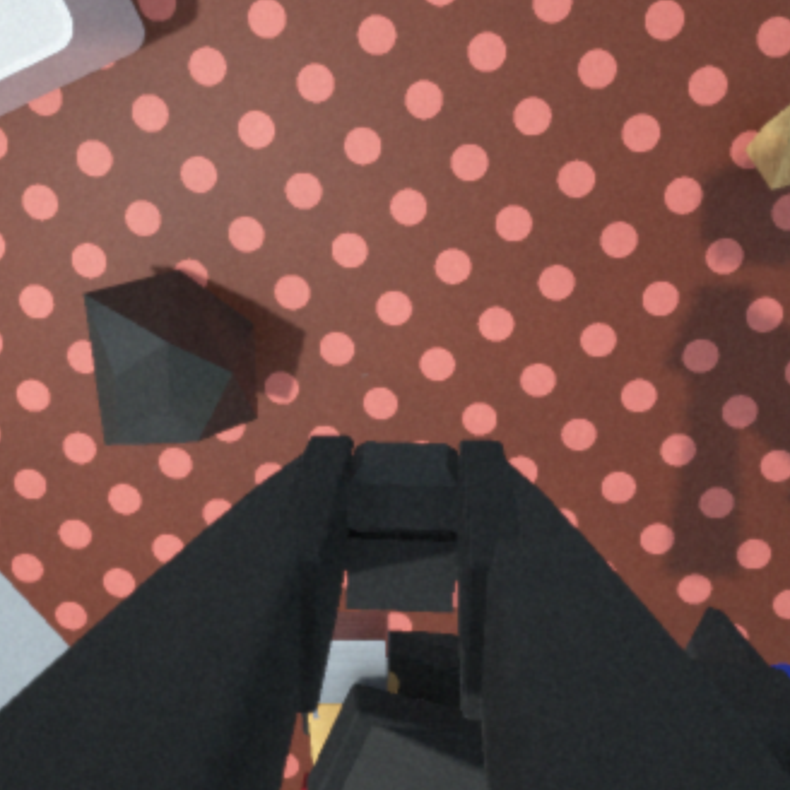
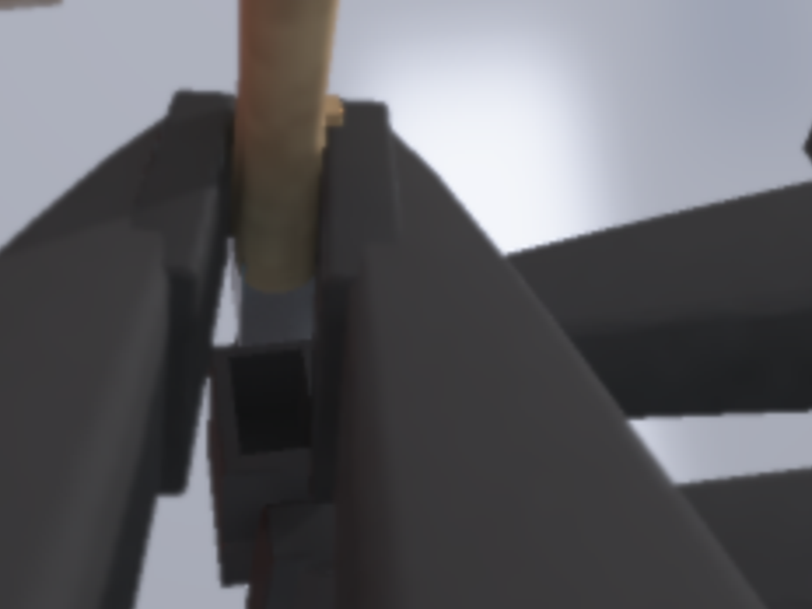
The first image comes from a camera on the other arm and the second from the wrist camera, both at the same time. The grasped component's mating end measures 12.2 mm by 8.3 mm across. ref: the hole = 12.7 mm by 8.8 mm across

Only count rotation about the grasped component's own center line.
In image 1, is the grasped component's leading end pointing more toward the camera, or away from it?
toward
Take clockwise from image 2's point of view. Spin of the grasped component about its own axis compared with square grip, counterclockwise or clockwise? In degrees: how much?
11° counterclockwise
